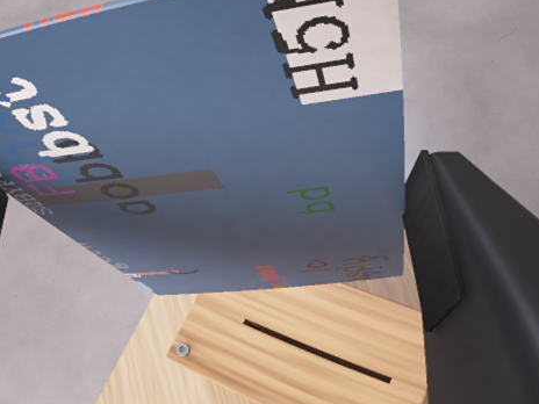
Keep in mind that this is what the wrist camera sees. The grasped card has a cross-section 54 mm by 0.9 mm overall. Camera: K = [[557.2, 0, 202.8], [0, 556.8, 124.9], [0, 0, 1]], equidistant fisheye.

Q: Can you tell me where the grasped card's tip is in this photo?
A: (275, 286)
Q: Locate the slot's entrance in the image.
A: (315, 351)
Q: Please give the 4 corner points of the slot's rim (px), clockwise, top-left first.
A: (245, 318), (391, 377), (389, 383), (242, 324)
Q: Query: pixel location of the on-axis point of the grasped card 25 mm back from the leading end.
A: (246, 250)
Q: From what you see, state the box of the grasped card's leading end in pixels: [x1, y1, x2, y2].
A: [163, 272, 396, 295]
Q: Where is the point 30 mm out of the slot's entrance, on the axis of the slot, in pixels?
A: (301, 337)
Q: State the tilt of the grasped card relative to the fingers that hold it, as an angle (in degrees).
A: 82
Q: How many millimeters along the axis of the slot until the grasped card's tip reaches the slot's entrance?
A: Can't tell exactly when looking along the axis: about 71 to 91 mm. A side view would settle it.
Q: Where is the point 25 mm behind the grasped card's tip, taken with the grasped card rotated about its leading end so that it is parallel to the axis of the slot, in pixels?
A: (246, 250)
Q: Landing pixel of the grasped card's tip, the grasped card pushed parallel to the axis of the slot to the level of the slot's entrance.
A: (320, 341)
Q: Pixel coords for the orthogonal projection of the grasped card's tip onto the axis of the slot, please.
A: (267, 302)
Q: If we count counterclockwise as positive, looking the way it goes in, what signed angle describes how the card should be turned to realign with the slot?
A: -26°
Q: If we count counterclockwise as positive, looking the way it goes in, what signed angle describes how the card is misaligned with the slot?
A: 26°
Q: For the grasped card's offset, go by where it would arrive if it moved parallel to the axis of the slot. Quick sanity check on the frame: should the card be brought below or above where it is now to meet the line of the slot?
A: Below
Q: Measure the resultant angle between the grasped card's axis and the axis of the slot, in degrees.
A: 0
